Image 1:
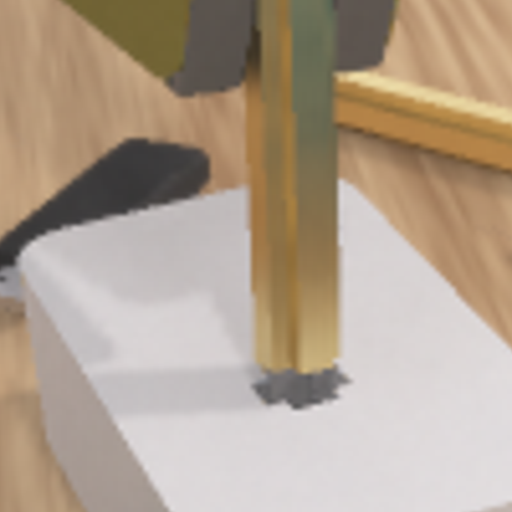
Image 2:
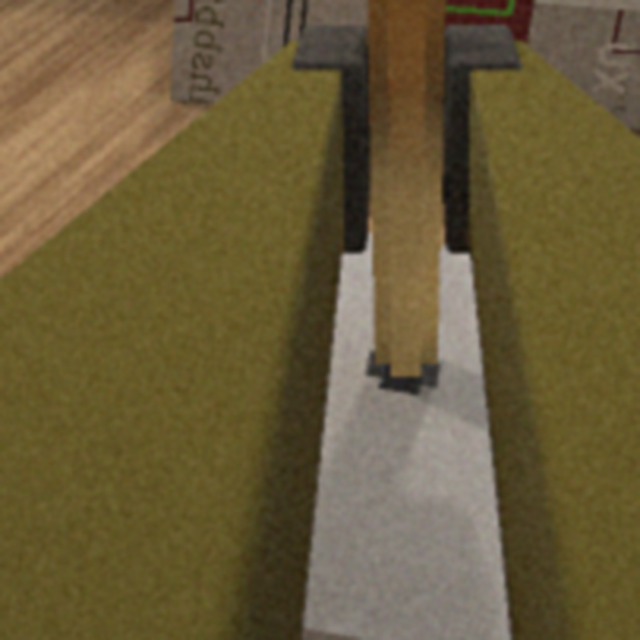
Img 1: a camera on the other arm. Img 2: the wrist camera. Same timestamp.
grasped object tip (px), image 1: [298, 359]
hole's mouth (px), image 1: [300, 382]
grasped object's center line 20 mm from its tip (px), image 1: [292, 157]
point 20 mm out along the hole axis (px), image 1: [285, 197]
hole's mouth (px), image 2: [403, 368]
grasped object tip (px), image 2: [406, 353]
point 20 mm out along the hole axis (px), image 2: [425, 240]
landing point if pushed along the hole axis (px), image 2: [403, 369]
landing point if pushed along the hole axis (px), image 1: [300, 382]
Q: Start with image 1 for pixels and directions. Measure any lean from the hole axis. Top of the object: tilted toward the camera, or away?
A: Away
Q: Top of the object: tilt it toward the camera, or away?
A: Toward
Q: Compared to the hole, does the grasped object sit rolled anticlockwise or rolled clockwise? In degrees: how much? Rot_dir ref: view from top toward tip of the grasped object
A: 8° anticlockwise
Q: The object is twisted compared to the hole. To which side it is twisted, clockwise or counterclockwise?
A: Counterclockwise
